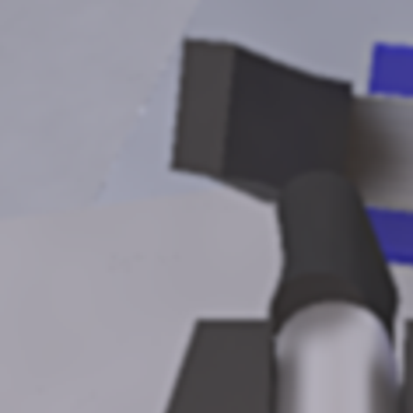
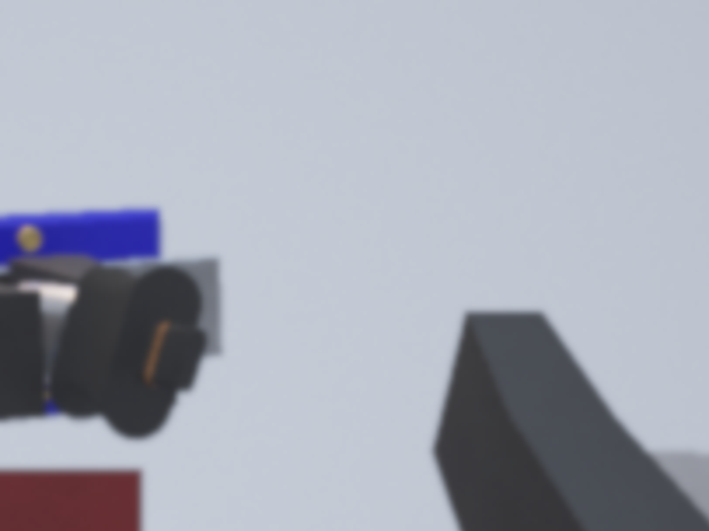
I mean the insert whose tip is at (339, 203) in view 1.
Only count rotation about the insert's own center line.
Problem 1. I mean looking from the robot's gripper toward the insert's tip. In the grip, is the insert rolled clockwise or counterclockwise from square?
counterclockwise
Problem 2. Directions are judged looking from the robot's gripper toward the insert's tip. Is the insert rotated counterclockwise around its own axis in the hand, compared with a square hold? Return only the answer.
yes
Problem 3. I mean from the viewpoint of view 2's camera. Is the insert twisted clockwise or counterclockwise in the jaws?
clockwise
